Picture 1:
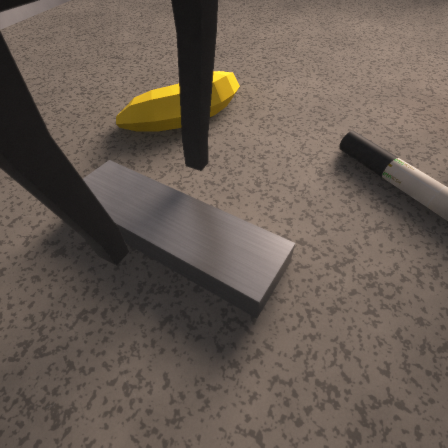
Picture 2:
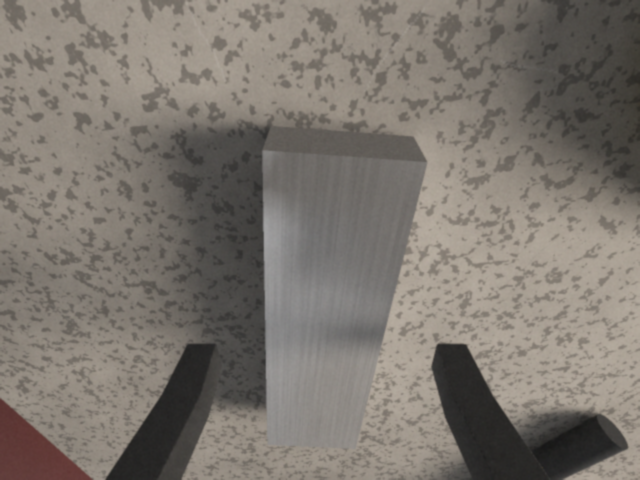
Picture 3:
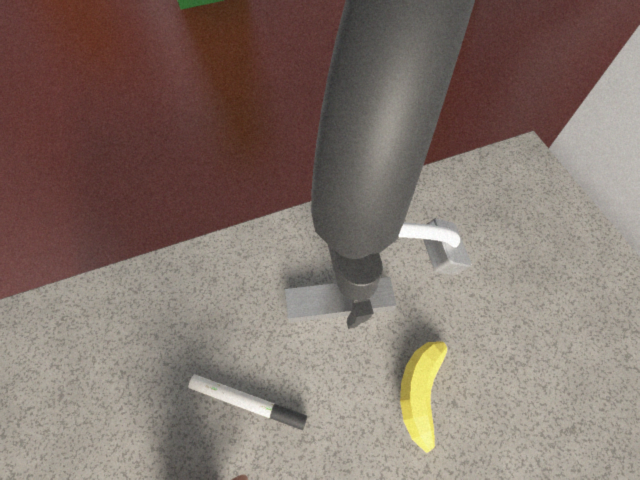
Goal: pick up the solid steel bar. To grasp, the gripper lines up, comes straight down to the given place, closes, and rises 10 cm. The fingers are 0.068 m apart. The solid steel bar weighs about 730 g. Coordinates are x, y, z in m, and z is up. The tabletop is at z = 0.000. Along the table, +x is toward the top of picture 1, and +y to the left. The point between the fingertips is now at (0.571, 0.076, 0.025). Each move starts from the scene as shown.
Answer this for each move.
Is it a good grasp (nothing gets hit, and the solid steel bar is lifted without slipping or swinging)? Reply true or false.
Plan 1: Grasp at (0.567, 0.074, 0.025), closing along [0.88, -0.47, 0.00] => false
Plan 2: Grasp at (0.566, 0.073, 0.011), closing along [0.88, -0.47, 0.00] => true
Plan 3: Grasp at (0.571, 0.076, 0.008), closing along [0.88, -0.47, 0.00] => true
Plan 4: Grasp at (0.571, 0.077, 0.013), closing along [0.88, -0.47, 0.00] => true
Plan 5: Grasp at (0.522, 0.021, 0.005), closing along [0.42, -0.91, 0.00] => false
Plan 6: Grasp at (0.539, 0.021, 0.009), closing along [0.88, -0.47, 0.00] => false
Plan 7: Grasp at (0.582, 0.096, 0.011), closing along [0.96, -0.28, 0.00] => false
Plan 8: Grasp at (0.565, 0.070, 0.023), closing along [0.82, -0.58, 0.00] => false
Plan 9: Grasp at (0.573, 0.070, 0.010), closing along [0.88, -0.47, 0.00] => true
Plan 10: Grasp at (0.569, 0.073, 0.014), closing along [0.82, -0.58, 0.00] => true
